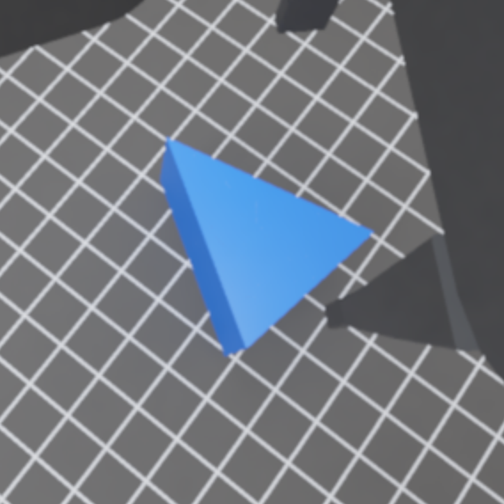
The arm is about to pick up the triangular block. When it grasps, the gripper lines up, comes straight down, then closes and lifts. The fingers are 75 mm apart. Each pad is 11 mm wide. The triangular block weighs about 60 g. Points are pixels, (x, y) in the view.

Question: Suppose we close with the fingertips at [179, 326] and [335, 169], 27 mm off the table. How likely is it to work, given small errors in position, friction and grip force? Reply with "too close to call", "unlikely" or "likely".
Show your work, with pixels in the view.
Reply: Way in: clear.
The fingers overlap it by 11 mm from their tips.
Width at the pads: 41 mm
Once gripped, the pads press on it about 25° from head-on.
Weight: about 60 g
Center of mass: [248, 251], 2 mm horizontally from the middle of where it's gripped
The pads can hold that.
Answer: likely
